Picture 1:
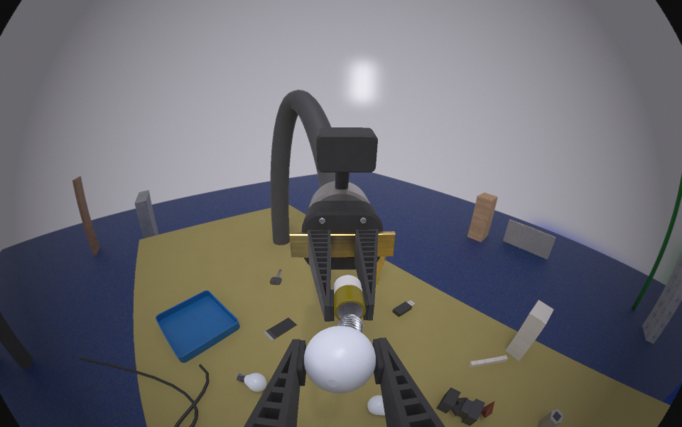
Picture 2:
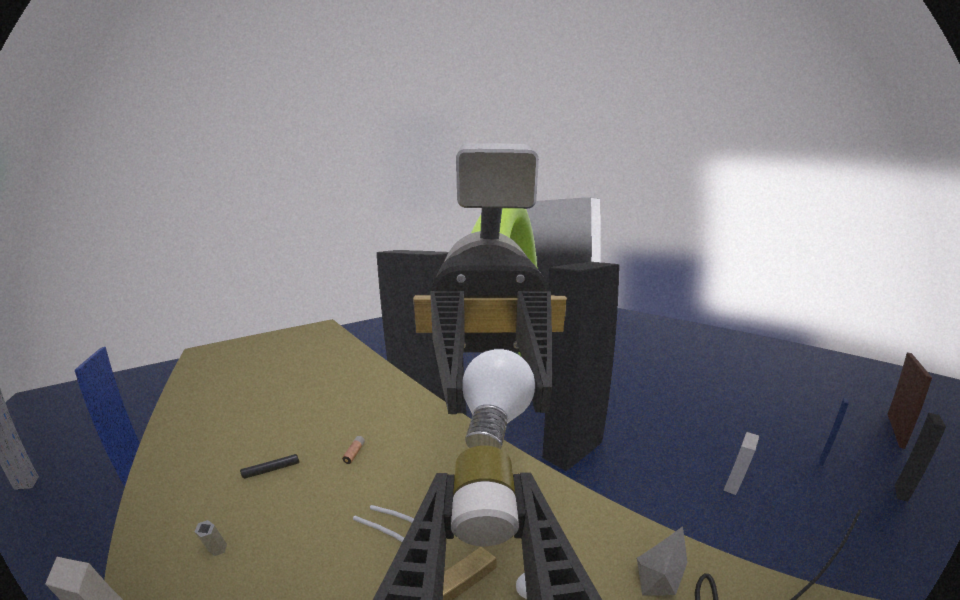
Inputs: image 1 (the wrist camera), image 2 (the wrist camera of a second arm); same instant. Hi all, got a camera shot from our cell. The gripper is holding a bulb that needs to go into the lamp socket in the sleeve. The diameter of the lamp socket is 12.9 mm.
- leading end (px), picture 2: (483, 444)
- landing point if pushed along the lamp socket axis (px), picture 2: (483, 464)
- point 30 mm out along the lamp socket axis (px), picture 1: (354, 358)
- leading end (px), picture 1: (351, 324)
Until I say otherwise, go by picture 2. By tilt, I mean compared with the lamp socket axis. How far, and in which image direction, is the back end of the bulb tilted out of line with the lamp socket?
13° to the right
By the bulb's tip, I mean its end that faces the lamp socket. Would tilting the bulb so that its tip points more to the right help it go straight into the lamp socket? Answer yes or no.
yes
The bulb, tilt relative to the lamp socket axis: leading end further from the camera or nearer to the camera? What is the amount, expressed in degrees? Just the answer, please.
13° further
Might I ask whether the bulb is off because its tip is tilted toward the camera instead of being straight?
No
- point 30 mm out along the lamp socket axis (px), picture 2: (482, 406)
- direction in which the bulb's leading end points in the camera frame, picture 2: [-0.22, 0.49, -0.85]
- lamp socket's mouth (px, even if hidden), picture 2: (483, 464)
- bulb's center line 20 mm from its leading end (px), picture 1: (343, 348)
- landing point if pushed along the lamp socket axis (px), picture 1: (349, 312)
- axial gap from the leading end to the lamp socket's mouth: 9.0 mm
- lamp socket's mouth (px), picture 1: (349, 312)
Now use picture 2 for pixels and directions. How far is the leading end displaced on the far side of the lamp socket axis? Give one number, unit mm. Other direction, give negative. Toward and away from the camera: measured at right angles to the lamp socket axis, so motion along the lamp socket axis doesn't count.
0.0
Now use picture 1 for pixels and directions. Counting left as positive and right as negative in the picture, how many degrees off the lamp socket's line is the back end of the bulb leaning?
11°
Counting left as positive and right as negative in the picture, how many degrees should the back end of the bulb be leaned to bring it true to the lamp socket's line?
-11°
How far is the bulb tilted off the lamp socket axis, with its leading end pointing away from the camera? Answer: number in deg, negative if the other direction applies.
14
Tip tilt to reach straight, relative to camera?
14° toward the camera.
